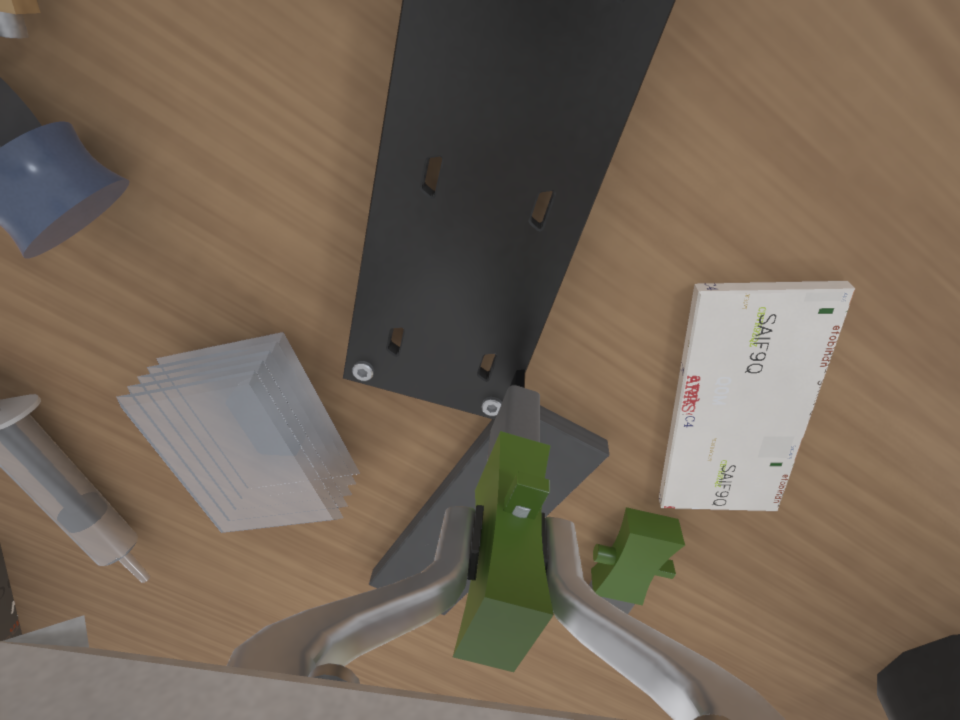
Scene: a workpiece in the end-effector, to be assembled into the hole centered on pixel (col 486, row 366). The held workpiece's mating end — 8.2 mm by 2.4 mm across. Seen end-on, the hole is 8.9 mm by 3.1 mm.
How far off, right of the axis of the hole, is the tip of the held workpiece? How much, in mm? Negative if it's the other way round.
8

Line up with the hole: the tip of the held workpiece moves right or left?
left
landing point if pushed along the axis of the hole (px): (516, 379)

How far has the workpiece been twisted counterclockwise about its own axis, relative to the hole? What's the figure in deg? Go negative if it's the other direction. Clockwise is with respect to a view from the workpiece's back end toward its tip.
-1

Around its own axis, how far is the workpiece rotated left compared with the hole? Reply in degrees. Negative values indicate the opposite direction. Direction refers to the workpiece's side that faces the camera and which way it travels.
-1

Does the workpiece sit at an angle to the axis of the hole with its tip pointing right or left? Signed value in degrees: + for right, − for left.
0
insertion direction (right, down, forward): [0.09, -0.56, 0.82]
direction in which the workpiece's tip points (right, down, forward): [0.09, -0.56, 0.82]
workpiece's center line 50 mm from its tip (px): (507, 530)
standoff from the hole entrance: 0 mm

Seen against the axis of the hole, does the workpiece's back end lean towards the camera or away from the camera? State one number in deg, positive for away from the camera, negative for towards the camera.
0

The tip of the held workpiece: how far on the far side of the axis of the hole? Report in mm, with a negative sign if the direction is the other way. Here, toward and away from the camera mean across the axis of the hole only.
3

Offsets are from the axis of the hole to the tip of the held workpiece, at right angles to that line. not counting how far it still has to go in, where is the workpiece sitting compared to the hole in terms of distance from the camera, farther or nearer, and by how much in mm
farther, 3 mm
